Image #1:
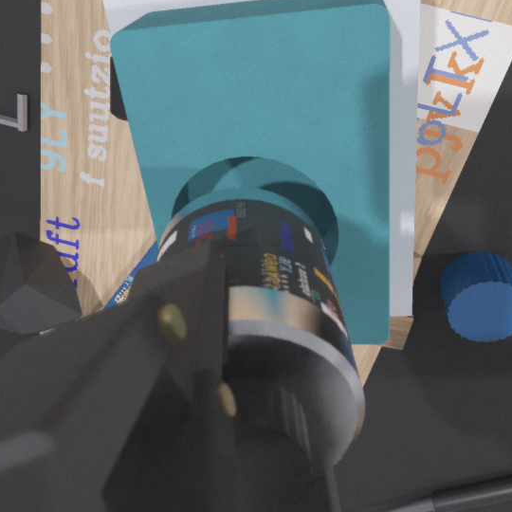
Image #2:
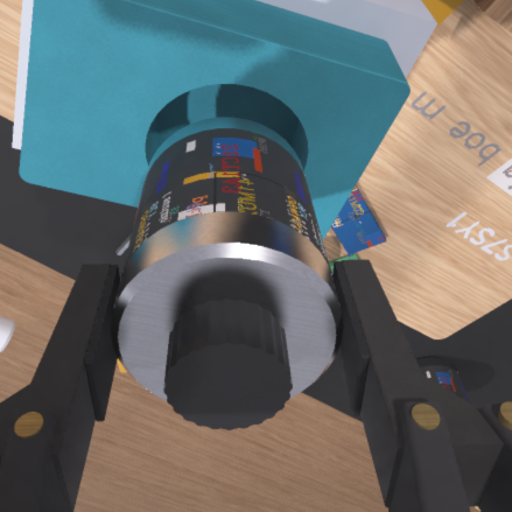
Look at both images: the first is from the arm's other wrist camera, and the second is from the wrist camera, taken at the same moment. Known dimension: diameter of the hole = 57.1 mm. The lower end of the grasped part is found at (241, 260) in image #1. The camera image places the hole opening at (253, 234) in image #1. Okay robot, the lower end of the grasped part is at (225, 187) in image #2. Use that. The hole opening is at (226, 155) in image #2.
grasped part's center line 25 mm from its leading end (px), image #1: (242, 307)
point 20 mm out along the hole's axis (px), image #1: (244, 268)
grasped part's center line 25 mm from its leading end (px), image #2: (226, 232)
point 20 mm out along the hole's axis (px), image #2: (225, 192)
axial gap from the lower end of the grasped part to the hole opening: 15.1 mm
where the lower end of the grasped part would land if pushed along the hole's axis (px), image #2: (226, 159)
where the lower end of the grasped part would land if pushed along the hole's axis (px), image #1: (248, 235)
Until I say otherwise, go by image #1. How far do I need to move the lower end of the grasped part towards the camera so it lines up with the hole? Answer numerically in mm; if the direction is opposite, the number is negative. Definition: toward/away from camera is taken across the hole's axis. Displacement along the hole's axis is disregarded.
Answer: 0.9
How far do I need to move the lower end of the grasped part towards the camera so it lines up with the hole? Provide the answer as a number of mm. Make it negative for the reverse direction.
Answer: 0.9
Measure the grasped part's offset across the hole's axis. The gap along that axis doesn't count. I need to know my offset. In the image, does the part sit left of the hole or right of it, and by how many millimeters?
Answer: Left of it, 1.6 mm
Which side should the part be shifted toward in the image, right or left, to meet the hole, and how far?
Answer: Right, 1.6 mm
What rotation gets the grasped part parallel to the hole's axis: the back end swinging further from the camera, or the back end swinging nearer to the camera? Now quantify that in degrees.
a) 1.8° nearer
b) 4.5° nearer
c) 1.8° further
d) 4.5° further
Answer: d
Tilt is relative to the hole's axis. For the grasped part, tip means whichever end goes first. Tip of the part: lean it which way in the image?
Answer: Right
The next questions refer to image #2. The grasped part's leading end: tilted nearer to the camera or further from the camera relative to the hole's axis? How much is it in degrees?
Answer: further, 9.4°
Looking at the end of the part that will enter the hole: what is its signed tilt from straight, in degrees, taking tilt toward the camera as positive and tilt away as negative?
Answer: -9.4°
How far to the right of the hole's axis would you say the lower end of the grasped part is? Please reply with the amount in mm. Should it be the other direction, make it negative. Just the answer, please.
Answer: -0.2
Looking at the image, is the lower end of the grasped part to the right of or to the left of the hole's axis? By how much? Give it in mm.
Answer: left, 0.2 mm
